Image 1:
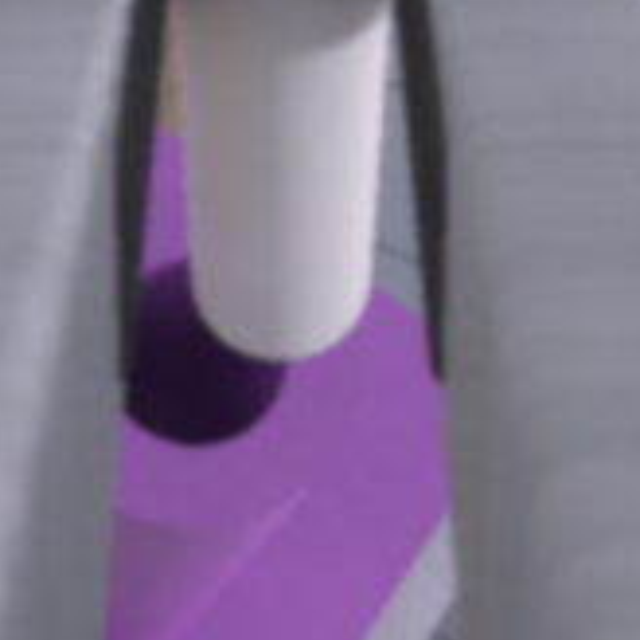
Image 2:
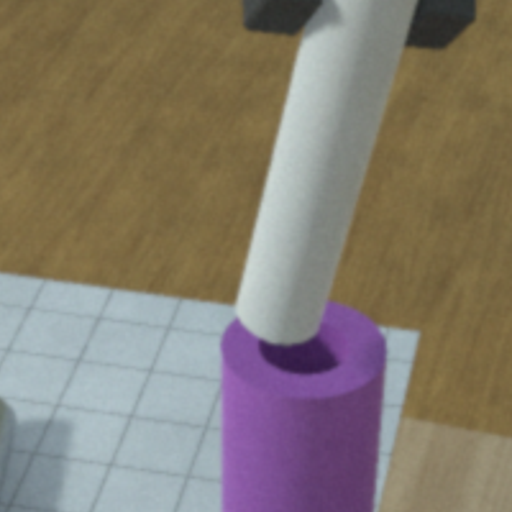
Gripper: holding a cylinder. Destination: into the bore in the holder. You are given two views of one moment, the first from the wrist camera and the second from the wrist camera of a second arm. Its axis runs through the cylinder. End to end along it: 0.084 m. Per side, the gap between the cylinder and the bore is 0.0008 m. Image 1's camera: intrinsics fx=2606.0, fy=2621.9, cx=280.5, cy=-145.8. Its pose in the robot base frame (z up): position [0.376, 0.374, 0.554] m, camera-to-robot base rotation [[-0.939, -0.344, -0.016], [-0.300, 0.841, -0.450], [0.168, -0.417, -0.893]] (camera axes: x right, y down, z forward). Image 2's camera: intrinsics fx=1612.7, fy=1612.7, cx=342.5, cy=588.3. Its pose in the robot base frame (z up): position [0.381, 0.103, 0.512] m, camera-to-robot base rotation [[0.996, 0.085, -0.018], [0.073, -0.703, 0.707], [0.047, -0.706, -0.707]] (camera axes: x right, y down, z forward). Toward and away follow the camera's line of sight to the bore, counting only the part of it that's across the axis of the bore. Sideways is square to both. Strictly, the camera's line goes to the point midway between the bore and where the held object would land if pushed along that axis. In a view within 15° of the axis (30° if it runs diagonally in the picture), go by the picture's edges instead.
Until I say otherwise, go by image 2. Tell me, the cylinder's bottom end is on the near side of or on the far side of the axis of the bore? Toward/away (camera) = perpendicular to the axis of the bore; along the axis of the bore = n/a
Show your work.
Image 2: tip at (276, 322), bore at (304, 346)
Image 1: tip at (280, 283), bore at (194, 351)
Let g be the gap along the axis, d the offset away from image 2's camera, and s the offset to the right in image 2
s ≈ -4.6 mm
In image 2 it looks 3.6 mm out along the axis: 0.8 g + 0.59 d + 0.01 s = 3.6
In image 1 it looks 7.6 mm out along the axis: 0.28 g - 0.93 d - 0.24 s = 7.6
Solving: g = 7.9 mm, d = -4.6 mm
Final answer: Near side
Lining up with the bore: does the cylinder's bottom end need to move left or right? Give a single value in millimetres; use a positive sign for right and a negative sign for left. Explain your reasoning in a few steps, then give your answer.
Tip at (276, 322), bore at (304, 346)
Gap along the axis ≈ 7.9 mm
Pushed straight in, it lands at (275, 362)
Its miss has a component of 28.4 px left
Scale that way ≈ 6.18 px/mm
Offset = 28.4 / 6.18 = 4.6 mm
Final answer: 4.6
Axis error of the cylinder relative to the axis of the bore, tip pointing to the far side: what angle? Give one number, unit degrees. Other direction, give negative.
5
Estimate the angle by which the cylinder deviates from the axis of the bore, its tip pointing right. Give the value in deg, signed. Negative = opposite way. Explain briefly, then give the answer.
Tip at (276, 322)
50 mm back along its center line: (352, 42)
If it were straight, that would be at (282, 19)
The difference has a component of 70.2 px right
At about 7.4 px/mm, that's 70.2 / 7.4 = 9.5 mm
Its upper end leans asin(9.5 / 50) = 11° that way, so its tip points left
Final answer: -11
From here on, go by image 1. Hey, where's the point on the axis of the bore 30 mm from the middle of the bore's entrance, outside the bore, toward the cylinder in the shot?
(255, 240)
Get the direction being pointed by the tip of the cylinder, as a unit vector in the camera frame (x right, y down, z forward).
[0.00, 0.53, 0.85]
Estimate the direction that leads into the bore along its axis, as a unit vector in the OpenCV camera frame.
[-0.17, 0.42, 0.89]
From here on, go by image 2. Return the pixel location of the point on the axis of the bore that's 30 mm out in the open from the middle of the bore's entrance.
(310, 184)
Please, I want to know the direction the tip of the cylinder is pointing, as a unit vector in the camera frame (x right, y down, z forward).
[-0.24, 0.63, 0.74]
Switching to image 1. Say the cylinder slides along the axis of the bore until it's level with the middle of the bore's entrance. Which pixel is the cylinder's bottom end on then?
(264, 310)
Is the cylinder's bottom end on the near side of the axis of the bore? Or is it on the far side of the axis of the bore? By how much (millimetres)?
Far side, 5.7 mm
